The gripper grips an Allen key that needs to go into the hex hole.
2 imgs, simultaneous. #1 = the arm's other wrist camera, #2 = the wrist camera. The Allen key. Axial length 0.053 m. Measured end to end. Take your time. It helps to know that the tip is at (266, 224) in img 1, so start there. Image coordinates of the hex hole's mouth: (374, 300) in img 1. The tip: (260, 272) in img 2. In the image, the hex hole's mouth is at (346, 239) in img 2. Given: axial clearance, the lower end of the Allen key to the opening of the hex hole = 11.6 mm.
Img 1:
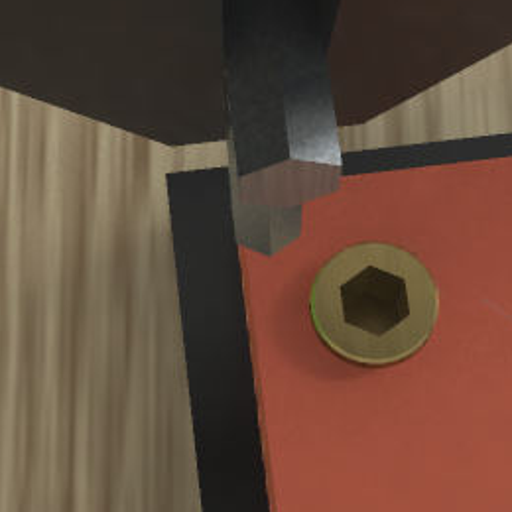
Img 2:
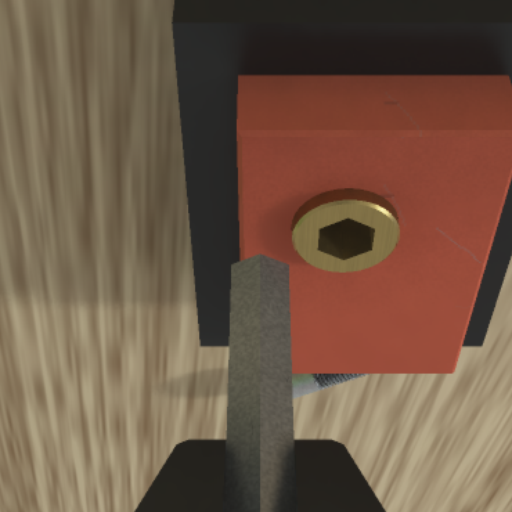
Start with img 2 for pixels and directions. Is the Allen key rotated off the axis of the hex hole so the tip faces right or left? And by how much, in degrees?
0 degrees
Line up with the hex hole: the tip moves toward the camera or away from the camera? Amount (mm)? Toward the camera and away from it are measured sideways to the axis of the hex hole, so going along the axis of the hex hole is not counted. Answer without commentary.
7.6 mm away
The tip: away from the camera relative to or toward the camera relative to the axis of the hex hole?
Toward
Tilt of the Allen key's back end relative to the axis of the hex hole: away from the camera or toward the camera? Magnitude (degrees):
0 degrees
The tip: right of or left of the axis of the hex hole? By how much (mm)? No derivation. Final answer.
11.9 mm left
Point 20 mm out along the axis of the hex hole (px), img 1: (389, 239)
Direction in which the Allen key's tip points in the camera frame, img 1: [0.03, 0.22, 0.98]
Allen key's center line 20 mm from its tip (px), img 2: (260, 407)
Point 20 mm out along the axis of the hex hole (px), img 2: (356, 355)
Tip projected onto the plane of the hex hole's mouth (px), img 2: (260, 207)
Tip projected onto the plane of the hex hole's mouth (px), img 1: (266, 260)
